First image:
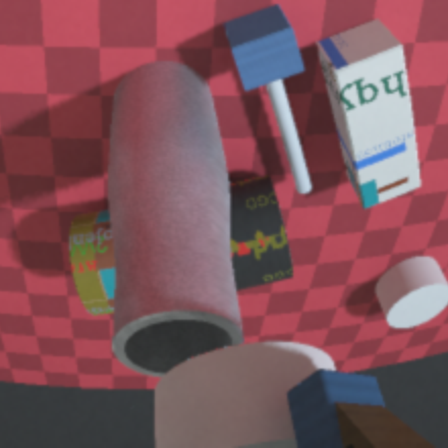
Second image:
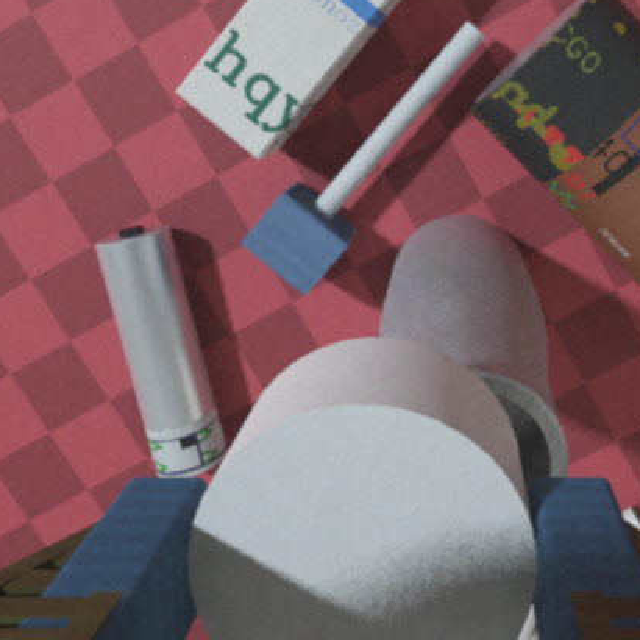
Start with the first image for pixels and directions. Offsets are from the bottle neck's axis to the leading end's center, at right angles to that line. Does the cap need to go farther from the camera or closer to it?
Farther from the camera, by 4.0 mm.
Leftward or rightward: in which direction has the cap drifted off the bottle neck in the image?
Rightward
